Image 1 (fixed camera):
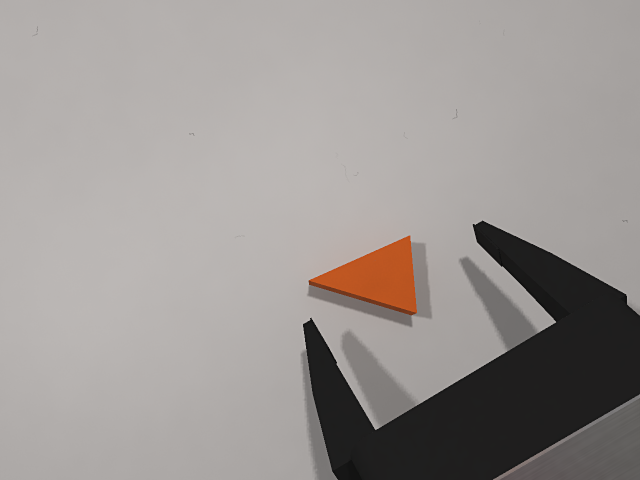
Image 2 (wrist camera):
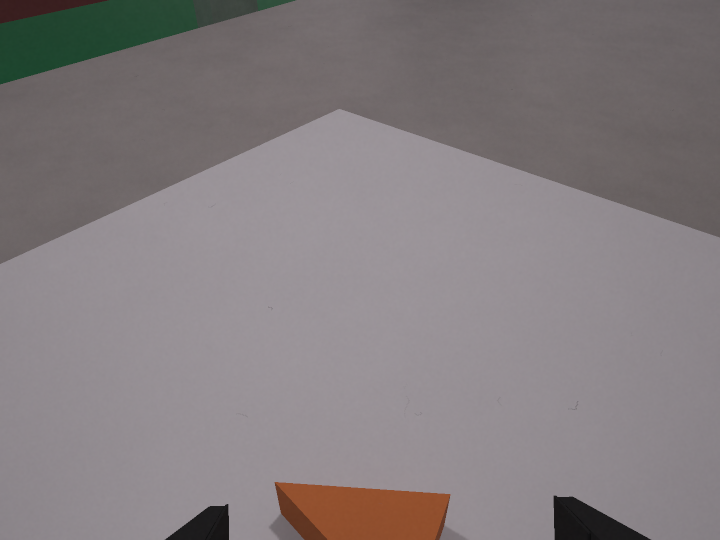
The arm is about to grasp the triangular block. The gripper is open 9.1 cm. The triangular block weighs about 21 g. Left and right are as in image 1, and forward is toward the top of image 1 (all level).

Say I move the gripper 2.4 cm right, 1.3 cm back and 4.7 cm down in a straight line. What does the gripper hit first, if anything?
The table
